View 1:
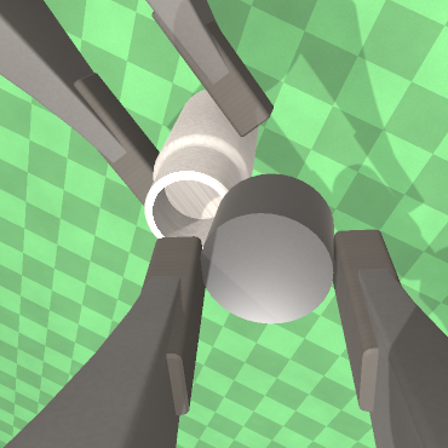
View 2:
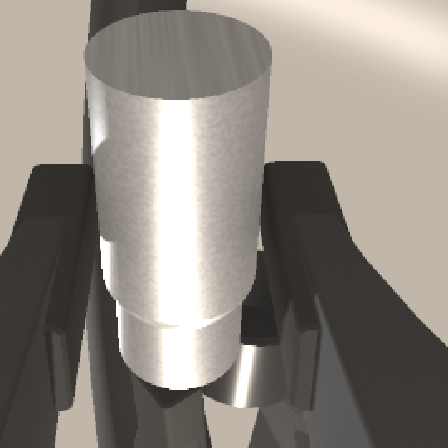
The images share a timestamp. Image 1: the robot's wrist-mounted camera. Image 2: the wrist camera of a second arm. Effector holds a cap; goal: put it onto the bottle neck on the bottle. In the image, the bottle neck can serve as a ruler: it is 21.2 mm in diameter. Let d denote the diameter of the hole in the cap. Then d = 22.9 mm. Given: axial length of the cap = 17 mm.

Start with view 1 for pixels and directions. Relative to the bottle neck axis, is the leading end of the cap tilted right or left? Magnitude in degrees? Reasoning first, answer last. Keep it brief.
Leading end at (273, 227)
10 mm back along its center line: (269, 251)
If it were straight, that would be at (272, 251)
The difference has a component of 3.2 px left
At about 4.8 px/mm, that's 3.2 / 4.8 = 0.7 mm
Its rear end leans asin(0.7 / 10) = 4° that way, so its leading end points right
Answer: right, 4 deg
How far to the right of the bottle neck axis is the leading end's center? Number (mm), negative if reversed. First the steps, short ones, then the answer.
Leading end at (273, 227), bottle neck at (190, 215)
Gap along the axis ≈ 1.1 mm
Pushed straight on, it lands at (274, 225)
Its miss has a component of 84.0 px right
Scale that way ≈ 4.45 px/mm
Offset = 84.0 / 4.45 = 18.9 mm
Answer: 18.9
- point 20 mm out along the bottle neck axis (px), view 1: (174, 263)
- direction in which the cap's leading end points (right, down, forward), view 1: [0.16, -0.55, 0.82]
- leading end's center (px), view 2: (251, 292)
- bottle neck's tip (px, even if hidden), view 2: (179, 341)
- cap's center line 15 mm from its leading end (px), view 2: (242, 346)
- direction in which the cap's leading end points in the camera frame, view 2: [0.05, -0.81, -0.58]
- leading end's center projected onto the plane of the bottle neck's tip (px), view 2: (251, 288)
